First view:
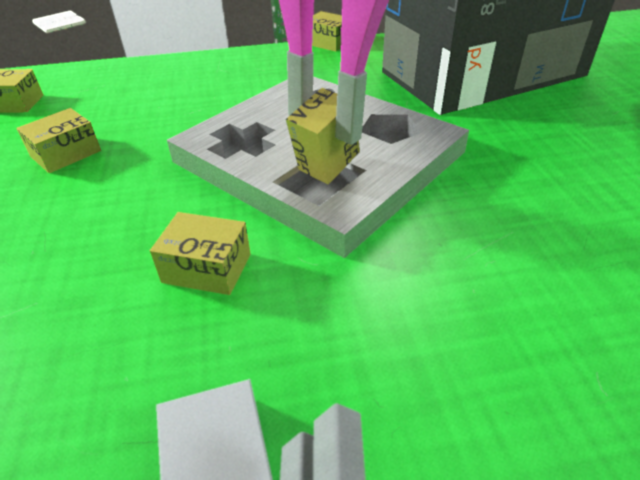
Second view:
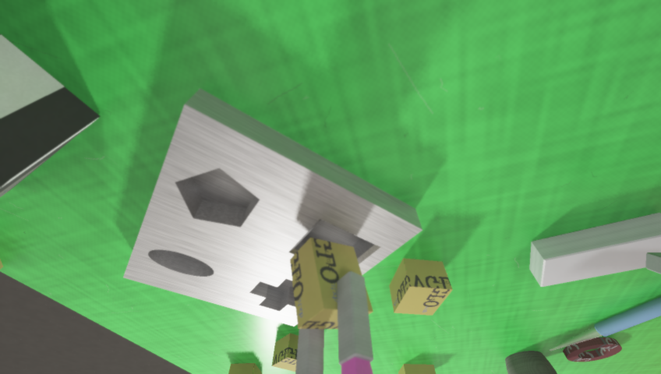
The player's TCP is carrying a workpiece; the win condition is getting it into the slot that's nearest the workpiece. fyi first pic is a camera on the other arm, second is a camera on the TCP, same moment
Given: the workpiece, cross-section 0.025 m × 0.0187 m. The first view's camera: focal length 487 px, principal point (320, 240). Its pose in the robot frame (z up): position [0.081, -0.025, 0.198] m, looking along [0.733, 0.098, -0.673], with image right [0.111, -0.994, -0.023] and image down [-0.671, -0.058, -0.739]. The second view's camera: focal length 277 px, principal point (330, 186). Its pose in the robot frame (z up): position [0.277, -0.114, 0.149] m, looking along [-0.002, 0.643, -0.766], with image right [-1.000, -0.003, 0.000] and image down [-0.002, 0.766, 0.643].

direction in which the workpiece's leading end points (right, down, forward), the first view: [0.15, 0.59, 0.80]
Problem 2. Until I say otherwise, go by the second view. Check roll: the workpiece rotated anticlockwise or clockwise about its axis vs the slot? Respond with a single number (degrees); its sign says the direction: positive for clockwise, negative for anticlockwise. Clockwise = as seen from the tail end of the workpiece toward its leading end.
+1
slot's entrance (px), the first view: (319, 176)
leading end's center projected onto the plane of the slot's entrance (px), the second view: (322, 244)
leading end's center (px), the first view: (329, 161)
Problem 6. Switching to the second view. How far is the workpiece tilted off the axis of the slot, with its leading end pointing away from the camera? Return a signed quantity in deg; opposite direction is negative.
-6
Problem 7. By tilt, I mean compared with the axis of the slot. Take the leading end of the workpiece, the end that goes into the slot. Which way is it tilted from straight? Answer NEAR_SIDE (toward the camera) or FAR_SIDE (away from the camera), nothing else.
NEAR_SIDE
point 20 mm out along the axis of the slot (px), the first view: (318, 140)
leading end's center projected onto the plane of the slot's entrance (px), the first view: (329, 169)
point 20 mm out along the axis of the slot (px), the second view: (334, 286)
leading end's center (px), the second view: (322, 252)
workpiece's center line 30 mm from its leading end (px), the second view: (335, 316)
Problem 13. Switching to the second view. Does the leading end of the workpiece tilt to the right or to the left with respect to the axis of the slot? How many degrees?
left, 12 degrees
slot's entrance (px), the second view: (334, 249)
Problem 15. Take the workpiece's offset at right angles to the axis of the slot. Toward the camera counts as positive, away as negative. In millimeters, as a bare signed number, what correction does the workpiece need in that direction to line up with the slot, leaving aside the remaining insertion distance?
-4.1
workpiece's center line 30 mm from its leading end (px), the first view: (320, 111)
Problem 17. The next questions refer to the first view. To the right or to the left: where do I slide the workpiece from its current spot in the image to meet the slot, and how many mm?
To the left, 4.8 mm
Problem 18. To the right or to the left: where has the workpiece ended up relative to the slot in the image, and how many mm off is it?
To the right, 4.8 mm
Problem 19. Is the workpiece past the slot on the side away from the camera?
Yes
